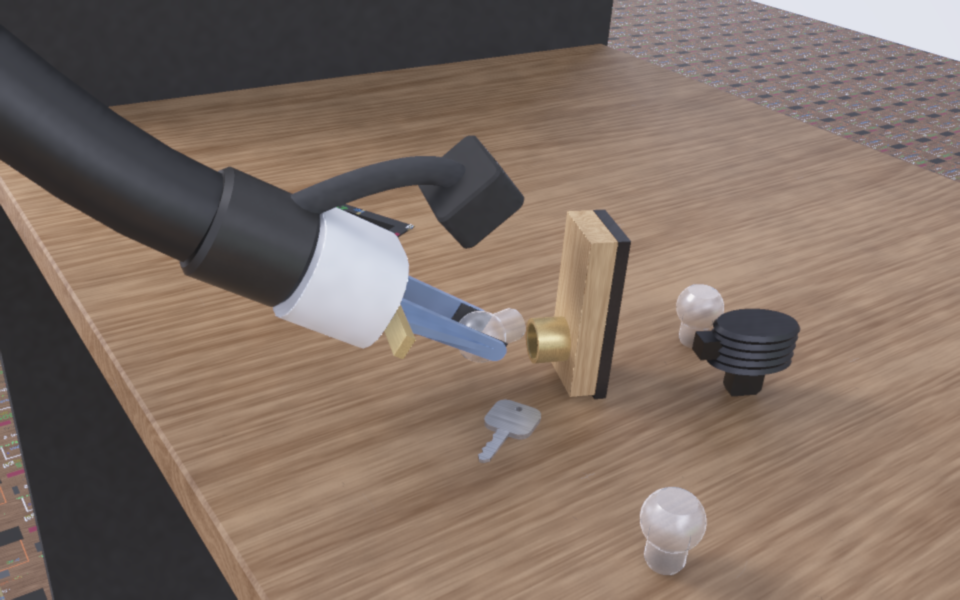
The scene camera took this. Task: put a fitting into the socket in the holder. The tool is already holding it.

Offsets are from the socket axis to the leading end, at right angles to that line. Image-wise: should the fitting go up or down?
Down
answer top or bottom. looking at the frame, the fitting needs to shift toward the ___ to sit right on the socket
bottom
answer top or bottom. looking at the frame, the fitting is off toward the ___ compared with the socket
top
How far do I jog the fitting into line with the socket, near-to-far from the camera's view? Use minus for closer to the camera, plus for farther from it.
-7 mm
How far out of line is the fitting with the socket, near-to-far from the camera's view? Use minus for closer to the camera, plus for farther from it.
+7 mm
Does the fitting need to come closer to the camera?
Yes.
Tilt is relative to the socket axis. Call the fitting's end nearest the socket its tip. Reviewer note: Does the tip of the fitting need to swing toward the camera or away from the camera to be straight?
The tip needs to swing 16° toward the camera.
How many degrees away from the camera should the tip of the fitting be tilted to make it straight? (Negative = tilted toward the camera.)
-16°
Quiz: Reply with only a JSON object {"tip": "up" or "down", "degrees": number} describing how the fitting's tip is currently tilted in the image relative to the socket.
{"tip": "up", "degrees": 15}
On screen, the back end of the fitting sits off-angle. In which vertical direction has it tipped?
Down
